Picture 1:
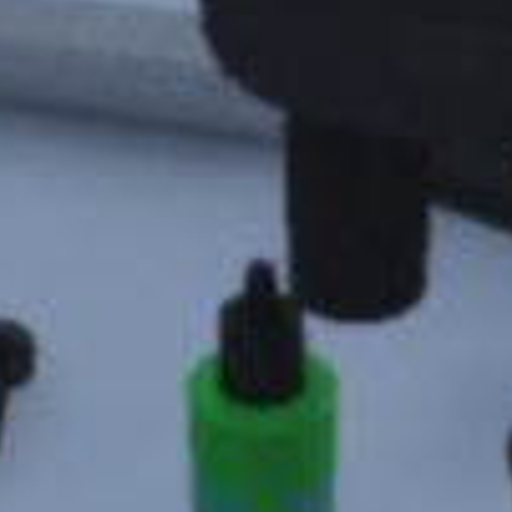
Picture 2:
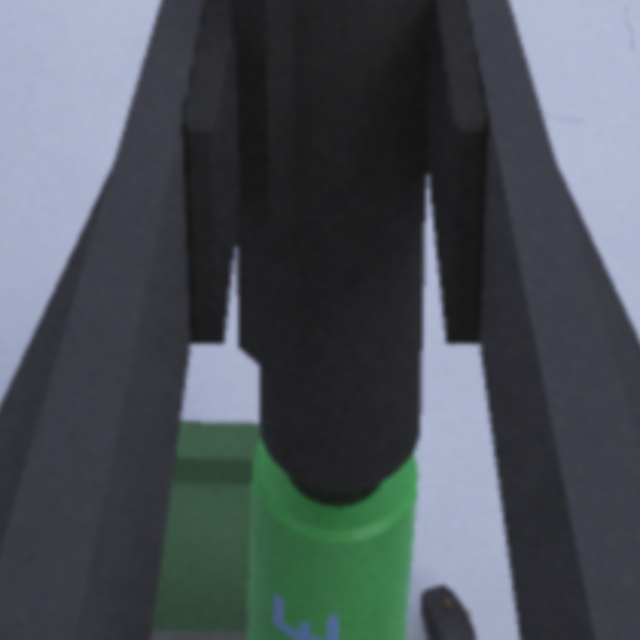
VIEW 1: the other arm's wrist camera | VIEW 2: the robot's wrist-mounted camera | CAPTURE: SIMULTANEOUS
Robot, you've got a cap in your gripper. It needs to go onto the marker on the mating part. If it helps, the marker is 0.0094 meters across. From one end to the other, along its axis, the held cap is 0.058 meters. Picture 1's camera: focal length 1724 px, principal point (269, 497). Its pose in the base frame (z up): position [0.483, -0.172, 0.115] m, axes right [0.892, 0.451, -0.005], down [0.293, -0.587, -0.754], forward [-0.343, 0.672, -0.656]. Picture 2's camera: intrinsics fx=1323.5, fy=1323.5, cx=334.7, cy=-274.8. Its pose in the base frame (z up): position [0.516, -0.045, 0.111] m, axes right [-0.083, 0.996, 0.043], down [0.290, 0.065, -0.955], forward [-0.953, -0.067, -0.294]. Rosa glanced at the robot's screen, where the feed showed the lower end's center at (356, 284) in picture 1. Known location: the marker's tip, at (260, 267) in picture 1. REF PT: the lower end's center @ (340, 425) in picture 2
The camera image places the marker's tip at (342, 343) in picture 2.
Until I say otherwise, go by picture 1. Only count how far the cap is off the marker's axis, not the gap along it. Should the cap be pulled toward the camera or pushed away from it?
pushed
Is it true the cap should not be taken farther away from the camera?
No
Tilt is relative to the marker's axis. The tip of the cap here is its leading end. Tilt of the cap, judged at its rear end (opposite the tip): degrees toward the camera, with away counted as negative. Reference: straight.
2°
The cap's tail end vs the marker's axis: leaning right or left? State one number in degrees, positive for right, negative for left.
-1
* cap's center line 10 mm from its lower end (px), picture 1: (358, 193)
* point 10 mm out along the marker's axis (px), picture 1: (260, 175)
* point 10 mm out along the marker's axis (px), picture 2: (347, 250)
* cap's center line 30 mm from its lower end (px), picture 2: (340, 109)
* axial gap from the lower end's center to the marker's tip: 0.6 mm
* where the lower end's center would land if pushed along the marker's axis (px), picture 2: (340, 431)
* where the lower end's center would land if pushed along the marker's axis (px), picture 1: (356, 289)
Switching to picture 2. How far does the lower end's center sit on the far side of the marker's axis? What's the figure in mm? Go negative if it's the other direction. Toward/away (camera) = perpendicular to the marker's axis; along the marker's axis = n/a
-9.8
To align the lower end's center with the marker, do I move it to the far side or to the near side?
far side
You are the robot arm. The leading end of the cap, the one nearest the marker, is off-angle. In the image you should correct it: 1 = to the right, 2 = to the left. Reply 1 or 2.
2
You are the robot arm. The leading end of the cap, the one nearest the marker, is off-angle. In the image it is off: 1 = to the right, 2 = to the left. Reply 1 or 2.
1
